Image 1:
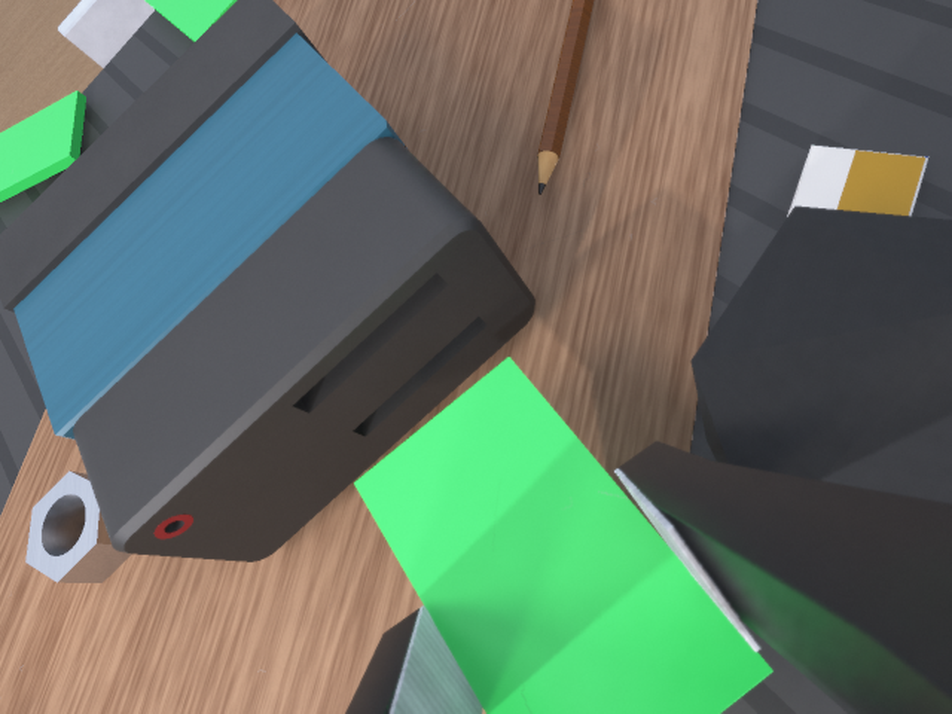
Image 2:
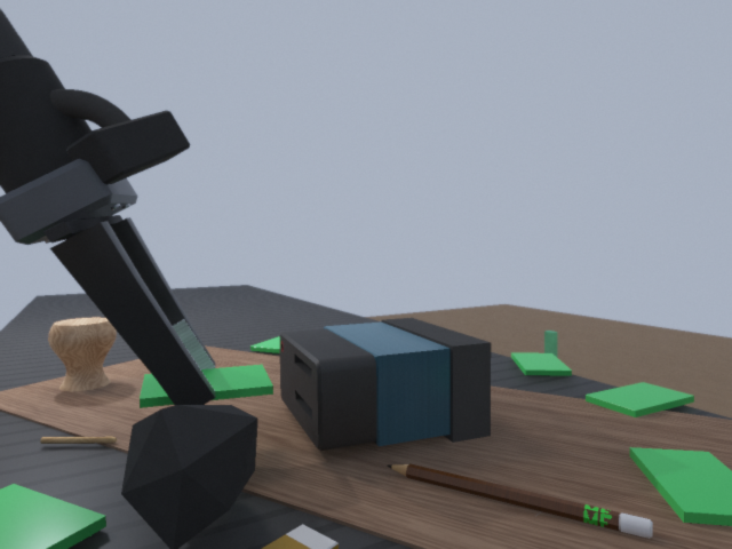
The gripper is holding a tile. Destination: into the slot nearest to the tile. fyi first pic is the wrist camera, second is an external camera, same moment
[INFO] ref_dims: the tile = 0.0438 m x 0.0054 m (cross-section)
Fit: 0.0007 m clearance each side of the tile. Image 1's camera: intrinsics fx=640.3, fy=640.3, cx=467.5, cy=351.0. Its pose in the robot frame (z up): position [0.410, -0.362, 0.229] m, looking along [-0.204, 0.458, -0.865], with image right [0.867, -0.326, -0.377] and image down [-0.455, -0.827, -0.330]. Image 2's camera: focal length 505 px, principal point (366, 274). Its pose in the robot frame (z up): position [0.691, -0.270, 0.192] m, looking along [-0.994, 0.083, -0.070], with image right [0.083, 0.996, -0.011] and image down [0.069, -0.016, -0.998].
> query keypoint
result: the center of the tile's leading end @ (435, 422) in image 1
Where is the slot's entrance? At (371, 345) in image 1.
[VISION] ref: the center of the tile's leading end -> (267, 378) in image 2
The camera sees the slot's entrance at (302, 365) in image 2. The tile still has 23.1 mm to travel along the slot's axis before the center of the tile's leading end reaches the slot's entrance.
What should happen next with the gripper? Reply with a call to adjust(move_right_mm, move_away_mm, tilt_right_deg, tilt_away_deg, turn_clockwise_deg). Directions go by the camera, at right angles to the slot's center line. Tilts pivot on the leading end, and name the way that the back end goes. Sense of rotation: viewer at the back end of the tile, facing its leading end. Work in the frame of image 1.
adjust(-1.2, -5.9, 1, 0, -4)
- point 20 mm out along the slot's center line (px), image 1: (415, 406)
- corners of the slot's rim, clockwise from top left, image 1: (292, 406), (436, 272), (448, 285), (309, 413)
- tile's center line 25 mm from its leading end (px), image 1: (498, 513)
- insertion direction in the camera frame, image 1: [-0.56, -0.66, 0.50]
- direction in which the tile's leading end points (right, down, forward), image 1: [-0.54, -0.68, 0.50]
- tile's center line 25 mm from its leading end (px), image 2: (227, 382)
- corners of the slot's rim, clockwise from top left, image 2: (294, 353), (311, 368), (311, 379), (294, 362)
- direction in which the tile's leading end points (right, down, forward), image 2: [0.94, -0.02, 0.34]
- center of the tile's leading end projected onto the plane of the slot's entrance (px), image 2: (302, 374)
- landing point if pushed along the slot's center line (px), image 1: (384, 353)

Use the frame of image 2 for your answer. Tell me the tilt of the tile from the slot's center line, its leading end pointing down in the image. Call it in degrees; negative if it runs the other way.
1

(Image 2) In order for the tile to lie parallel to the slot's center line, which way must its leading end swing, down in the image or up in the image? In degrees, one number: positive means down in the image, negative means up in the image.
-1

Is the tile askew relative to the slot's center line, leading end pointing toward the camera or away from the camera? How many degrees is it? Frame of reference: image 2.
1 degree toward

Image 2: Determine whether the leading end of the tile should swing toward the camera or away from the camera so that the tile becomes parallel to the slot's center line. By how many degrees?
1 degree away
